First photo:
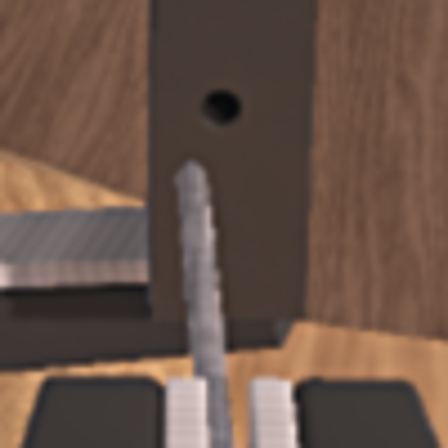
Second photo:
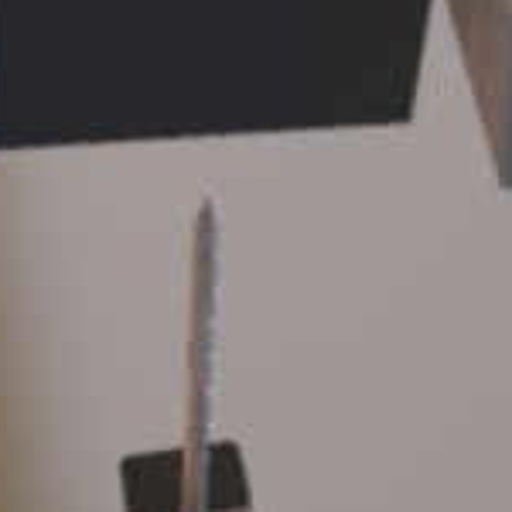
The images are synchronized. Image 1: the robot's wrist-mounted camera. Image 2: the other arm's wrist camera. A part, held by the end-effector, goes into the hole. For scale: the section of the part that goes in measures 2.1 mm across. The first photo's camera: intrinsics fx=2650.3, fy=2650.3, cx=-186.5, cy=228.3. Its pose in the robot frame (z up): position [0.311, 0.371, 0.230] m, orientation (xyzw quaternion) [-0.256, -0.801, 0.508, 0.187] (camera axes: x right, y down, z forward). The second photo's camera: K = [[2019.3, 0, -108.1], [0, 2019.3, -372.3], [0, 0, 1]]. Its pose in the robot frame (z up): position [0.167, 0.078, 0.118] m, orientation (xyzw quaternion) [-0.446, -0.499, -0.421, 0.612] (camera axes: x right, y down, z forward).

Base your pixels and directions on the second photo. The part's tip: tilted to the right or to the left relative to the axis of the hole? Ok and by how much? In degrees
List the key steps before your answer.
Tip at [207, 199]
30 mm back along its center line: [197, 426]
If it were straight, that would be at [183, 432]
The difference has a component of 12.7 px to the right
At about 11.47 px/mm, that's 12.7 / 11.47 = 1.1 mm
Its tail end leans asin(1.1 / 30) = 2° that way, so its tip points to the left
So: Left, 2 degrees
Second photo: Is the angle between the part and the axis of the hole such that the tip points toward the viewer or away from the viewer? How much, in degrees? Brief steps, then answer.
Tip at [207, 199]
30 mm back along its center line: [197, 426]
If it were straight, that would be at [183, 432]
The difference has a component of 8.3 px away from the viewer
At about 9.7 px/mm, that's 8.3 / 9.7 = 0.9 mm
Its tail end leans asin(0.9 / 30) = 2° that way, so its tip points toward the viewer
So: Toward, 2 degrees
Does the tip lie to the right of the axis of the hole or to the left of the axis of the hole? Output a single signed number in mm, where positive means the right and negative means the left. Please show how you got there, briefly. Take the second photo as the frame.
Tip at [207, 199], hole at [207, 86]
Gap along the axis ≈ 10.2 mm
Pushed straight in, it lands at [216, 109]
Its miss has a component of 10.5 px to the right
Scale that way ≈ 12.96 px/mm
Offset = 10.5 / 12.96 = 0.8 mm
So: 0.8
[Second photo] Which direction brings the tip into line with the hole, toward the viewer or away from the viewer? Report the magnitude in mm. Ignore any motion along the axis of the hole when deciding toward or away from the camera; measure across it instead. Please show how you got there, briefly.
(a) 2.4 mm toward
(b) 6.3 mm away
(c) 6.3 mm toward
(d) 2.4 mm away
The second photo: tip at [207, 199], hole at [207, 86]
The first photo: tip at [190, 162], hole at [221, 109]
Let g be the gap along the axis, d the offset away from the second photo's camera, and s the offset to the right in the second photo
s ≈ 0.8 mm
In the second photo it looks 8.9 mm out along the axis: 0.71 g - 0.71 d = 8.9
In the first photo it looks -2.5 mm across the axis (right is positive): 0.98 d - 0.2 s = -2.5
Solving: g = 10.1 mm, d = -2.4 mm
So: d
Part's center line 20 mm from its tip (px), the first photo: [200, 273]
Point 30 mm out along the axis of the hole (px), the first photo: [233, 285]
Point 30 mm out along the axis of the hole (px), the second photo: [184, 333]
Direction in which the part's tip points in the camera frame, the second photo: [-0.06, -0.83, -0.56]
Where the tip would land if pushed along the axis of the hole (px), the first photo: [188, 107]
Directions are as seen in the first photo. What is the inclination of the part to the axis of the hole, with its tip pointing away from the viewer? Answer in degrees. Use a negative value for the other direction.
2
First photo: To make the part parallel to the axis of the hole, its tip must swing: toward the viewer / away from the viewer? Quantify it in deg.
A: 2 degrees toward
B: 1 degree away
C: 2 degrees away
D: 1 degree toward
A
